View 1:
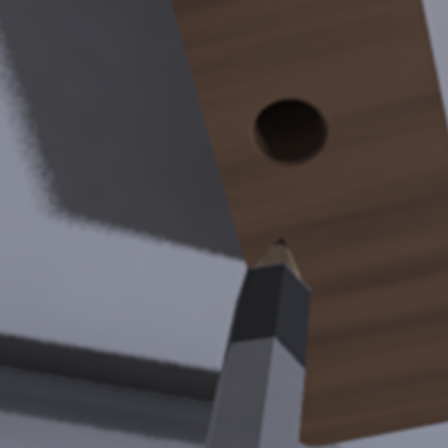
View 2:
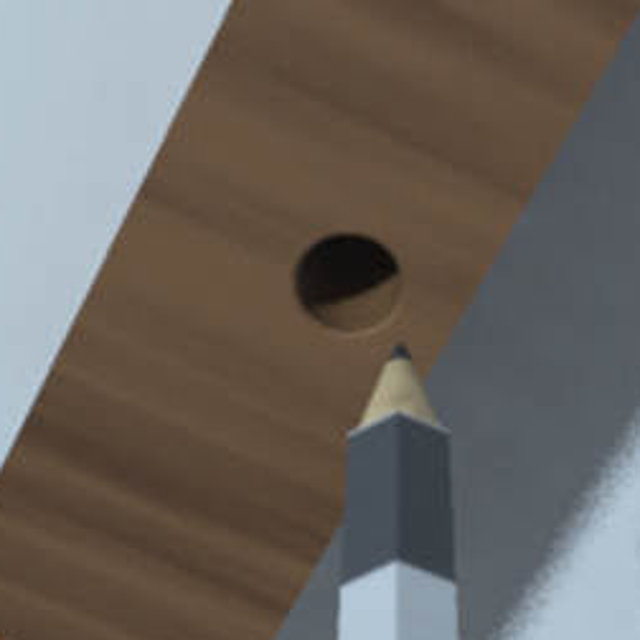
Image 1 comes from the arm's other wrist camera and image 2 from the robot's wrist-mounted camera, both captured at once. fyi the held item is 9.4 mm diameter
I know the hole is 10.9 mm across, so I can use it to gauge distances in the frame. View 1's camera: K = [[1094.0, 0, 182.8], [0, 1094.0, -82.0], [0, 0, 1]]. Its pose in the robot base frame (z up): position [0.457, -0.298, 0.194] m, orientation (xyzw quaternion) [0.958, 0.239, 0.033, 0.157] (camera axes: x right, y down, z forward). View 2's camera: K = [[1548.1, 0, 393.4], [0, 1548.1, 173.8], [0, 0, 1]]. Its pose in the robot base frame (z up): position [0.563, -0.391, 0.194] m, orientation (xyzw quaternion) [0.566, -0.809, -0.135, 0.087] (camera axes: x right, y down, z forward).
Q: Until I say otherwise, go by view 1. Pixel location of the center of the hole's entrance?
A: [288, 132]
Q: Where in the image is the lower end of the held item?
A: [281, 241]
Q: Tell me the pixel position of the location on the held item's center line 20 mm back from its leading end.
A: [269, 319]
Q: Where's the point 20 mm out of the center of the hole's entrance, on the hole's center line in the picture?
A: [300, 207]
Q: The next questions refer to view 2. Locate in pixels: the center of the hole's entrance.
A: [349, 285]
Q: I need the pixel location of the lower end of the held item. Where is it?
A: [400, 346]
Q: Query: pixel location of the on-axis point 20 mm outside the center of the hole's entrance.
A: [340, 371]
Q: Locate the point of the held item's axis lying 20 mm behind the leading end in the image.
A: [399, 500]
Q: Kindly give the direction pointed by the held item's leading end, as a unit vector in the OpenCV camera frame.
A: [0.01, -0.51, 0.86]
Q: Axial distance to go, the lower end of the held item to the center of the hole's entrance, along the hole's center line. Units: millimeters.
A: 20.0 mm
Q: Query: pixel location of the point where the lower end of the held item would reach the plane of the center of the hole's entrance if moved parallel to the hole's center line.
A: [402, 264]
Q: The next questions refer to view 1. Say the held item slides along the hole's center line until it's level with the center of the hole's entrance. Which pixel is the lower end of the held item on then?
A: [271, 163]
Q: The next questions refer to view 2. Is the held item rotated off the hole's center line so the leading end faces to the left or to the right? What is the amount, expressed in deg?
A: 1° left
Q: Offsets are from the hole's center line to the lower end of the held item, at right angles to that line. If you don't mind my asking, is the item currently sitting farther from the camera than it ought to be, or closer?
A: closer
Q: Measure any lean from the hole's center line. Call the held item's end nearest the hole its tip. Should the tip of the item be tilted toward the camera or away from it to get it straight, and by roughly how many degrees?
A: Away from the camera, 12°
